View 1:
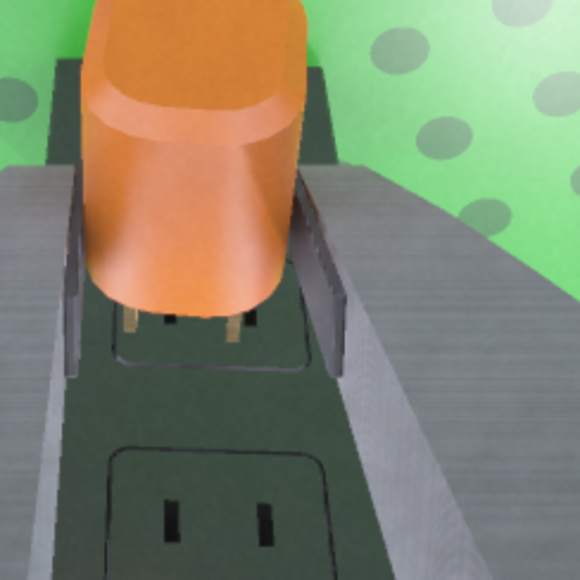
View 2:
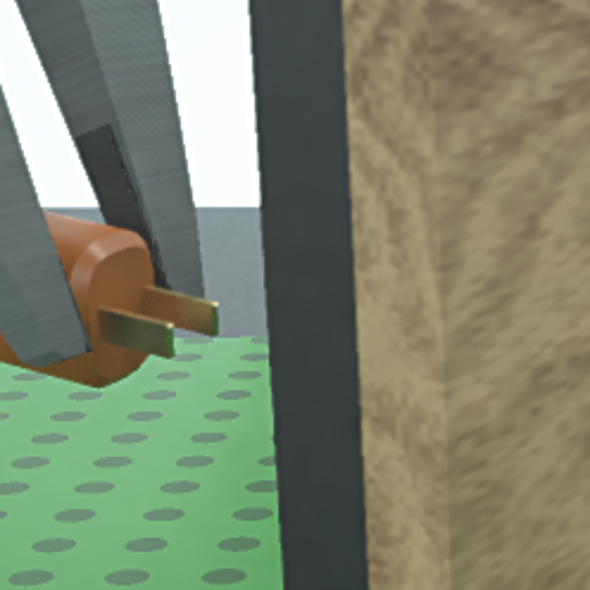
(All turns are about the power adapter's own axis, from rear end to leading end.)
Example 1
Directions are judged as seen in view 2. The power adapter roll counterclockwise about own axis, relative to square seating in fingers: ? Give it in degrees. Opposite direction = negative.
+7
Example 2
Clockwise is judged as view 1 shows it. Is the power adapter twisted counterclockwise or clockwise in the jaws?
Clockwise
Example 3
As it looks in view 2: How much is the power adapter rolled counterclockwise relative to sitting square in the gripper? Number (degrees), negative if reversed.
+7
